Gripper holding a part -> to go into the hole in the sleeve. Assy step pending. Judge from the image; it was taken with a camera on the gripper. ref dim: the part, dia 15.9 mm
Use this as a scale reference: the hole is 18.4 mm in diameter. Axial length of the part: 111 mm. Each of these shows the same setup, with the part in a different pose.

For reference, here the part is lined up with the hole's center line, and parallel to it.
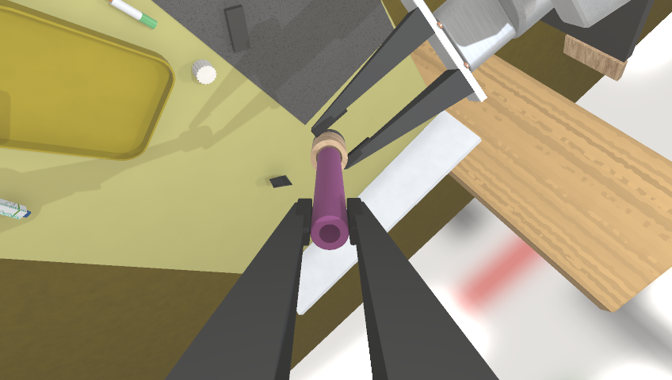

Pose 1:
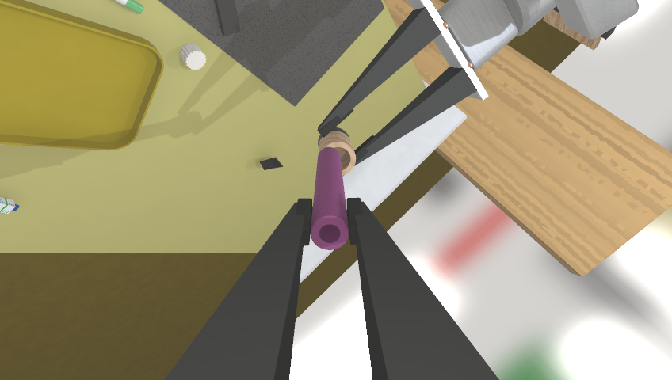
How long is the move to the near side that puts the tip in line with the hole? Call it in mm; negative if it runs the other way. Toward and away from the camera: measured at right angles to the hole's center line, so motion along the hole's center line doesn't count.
-3.7
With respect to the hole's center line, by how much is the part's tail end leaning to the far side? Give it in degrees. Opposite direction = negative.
-5
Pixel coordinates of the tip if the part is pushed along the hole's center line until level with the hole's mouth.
[328, 156]
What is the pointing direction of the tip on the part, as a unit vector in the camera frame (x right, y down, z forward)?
[-0.02, -0.36, 0.93]
